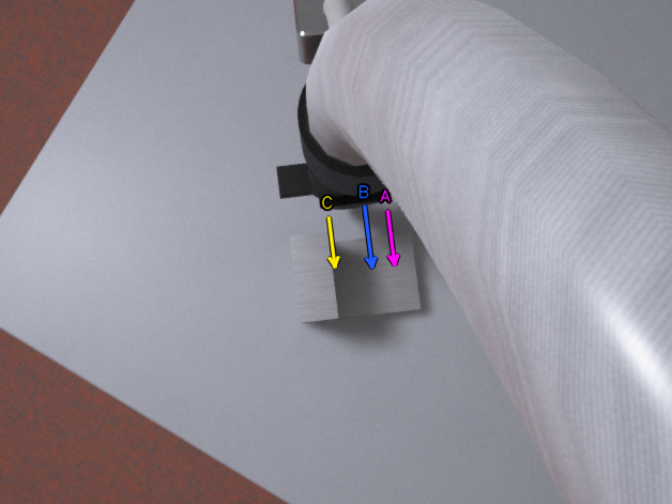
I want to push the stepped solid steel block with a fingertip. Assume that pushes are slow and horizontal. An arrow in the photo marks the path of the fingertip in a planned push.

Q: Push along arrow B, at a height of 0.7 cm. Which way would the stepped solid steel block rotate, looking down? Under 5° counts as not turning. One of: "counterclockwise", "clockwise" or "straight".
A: clockwise
